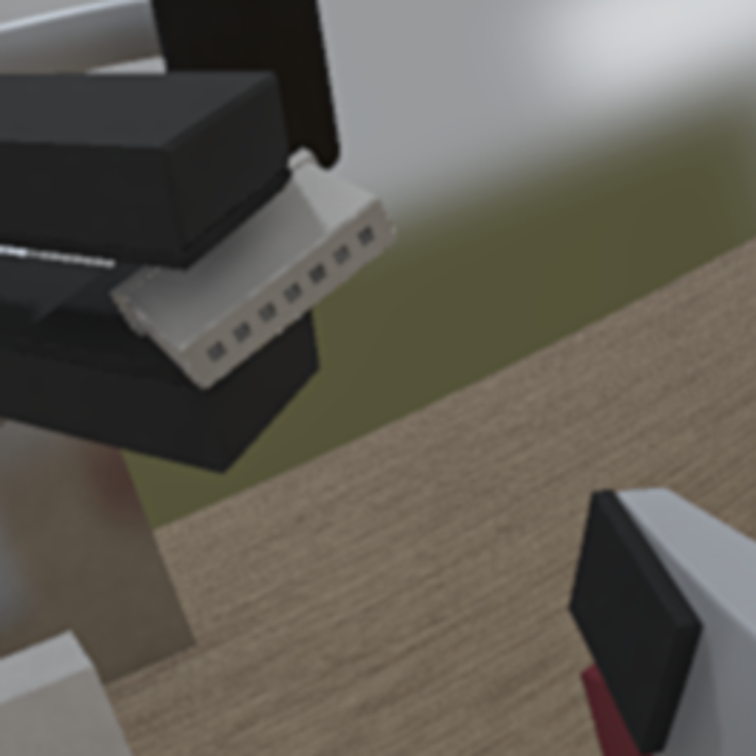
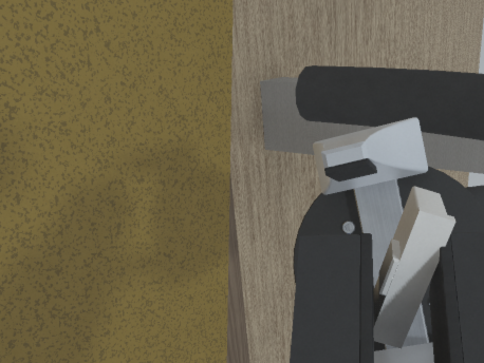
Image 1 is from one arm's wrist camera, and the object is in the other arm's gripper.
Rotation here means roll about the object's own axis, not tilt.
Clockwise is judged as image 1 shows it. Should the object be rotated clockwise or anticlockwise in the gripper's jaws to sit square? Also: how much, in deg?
Clockwise, 19 deg

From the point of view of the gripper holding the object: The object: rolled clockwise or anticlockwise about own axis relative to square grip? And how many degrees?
Clockwise, 19 deg

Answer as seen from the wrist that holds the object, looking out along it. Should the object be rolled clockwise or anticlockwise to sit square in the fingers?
Anticlockwise
